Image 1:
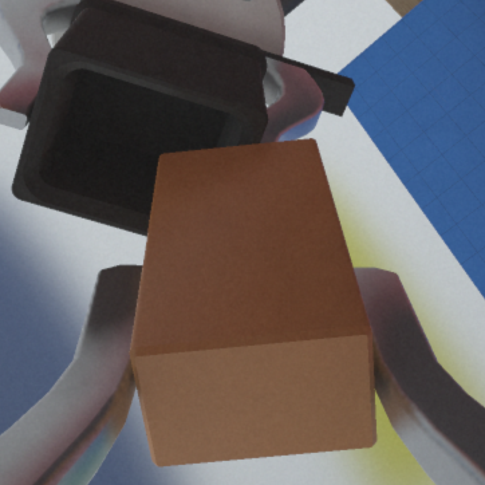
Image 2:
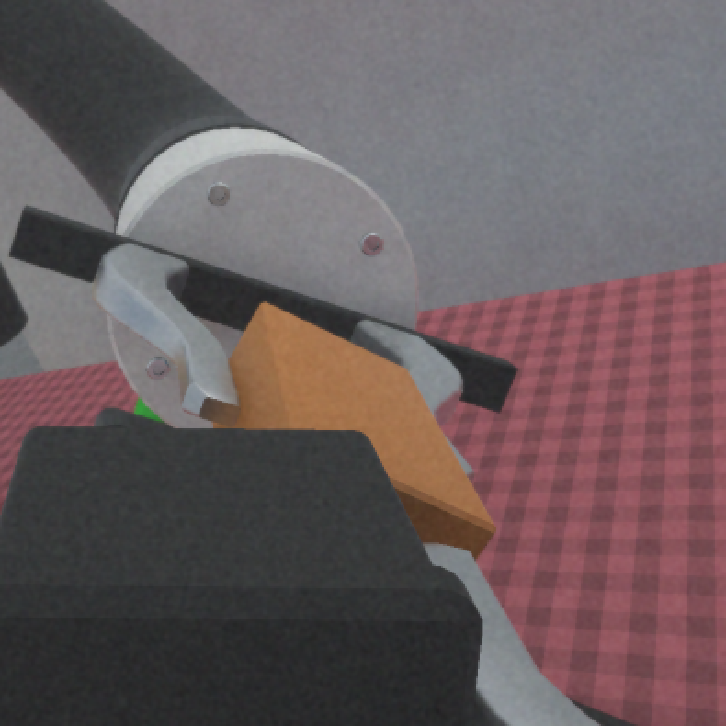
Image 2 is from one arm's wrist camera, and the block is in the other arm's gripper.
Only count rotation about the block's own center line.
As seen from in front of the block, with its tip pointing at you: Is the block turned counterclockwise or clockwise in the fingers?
Clockwise
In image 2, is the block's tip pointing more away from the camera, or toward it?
Toward
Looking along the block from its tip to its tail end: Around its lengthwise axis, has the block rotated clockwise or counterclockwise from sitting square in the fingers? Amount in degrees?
8° clockwise
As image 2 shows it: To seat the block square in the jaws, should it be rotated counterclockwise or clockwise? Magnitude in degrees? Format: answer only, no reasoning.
8° counterclockwise
